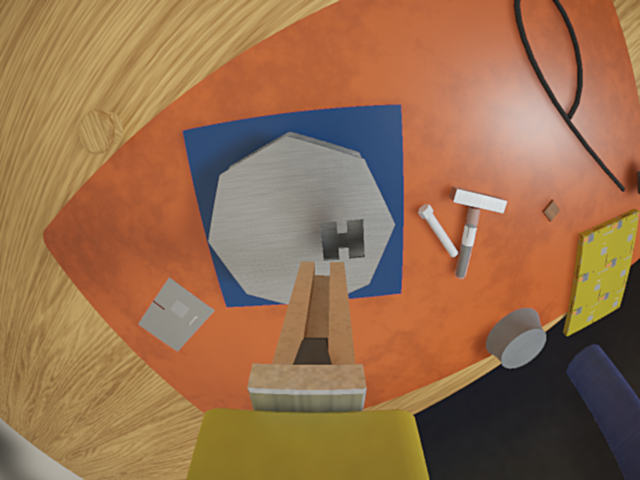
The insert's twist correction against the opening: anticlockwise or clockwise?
The twist correction is anticlockwise.
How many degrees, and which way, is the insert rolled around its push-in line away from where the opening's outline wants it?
5.7° clockwise.
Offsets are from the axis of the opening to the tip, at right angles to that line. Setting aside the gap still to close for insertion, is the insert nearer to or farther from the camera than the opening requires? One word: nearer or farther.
farther
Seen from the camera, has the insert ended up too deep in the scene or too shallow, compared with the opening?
Too deep
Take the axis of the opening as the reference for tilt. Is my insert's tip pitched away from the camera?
Yes.
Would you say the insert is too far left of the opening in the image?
Yes
